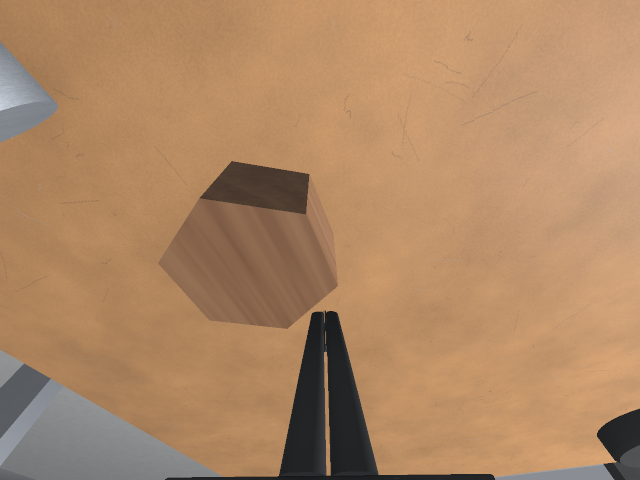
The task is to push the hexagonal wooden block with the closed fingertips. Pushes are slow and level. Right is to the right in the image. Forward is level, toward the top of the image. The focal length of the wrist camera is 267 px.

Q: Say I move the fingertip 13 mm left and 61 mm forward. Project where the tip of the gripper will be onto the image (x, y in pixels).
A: (294, 216)

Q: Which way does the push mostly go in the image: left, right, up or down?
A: up

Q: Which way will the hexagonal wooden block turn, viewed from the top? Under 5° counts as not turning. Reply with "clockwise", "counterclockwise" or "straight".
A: counterclockwise
